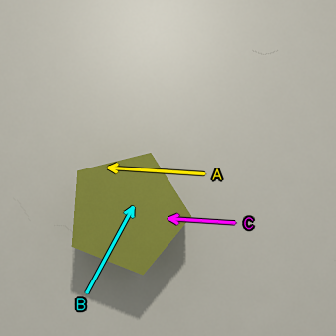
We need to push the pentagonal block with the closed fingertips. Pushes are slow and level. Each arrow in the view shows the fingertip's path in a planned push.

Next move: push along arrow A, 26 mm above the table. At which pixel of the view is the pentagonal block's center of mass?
(127, 214)

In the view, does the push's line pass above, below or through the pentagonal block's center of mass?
Above it

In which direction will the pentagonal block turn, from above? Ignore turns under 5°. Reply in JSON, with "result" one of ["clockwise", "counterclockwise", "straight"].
{"result": "counterclockwise"}
